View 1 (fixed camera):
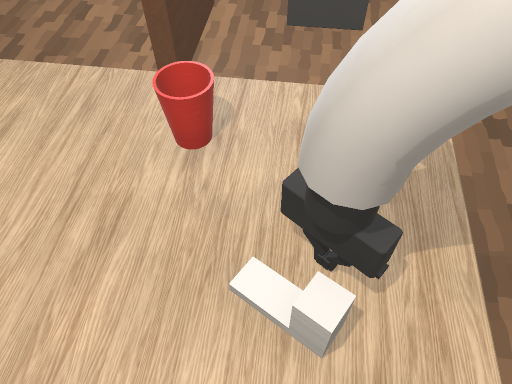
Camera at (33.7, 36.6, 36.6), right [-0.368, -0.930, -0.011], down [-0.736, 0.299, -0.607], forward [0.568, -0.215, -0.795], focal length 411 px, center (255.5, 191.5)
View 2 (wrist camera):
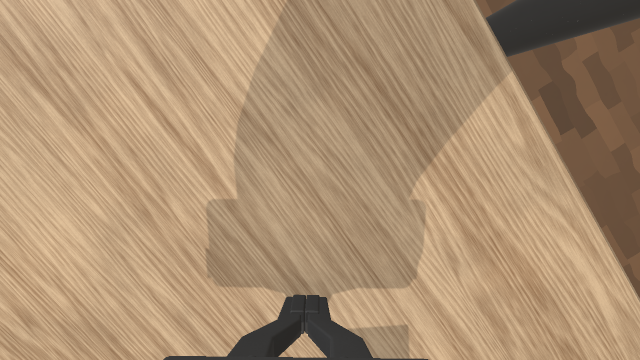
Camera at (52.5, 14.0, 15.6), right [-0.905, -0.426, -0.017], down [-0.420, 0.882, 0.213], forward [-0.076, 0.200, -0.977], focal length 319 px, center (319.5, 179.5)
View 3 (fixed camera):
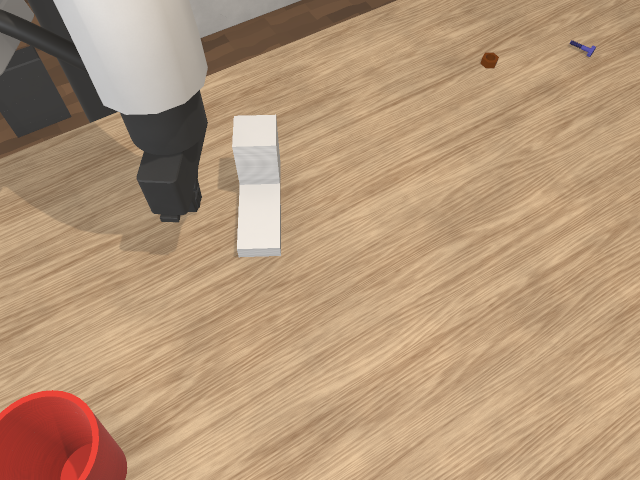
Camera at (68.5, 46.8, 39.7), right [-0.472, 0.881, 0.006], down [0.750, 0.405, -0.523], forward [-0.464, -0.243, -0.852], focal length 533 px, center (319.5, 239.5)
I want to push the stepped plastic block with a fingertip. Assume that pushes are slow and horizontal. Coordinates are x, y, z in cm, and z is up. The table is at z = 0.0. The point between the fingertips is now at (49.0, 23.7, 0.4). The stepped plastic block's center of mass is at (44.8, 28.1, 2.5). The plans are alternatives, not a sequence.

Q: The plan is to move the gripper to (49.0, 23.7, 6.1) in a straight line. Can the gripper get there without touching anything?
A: Yes

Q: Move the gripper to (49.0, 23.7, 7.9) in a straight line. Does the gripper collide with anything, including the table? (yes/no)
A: no

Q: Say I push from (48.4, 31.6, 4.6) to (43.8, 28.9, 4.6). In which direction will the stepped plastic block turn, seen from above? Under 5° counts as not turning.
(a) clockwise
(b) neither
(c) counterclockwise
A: c

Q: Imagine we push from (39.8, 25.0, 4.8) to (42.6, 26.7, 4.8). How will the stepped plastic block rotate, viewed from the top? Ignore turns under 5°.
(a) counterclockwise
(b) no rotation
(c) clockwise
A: b

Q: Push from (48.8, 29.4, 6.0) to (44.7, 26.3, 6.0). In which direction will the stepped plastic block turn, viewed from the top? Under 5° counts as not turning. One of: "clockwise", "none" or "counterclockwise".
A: clockwise
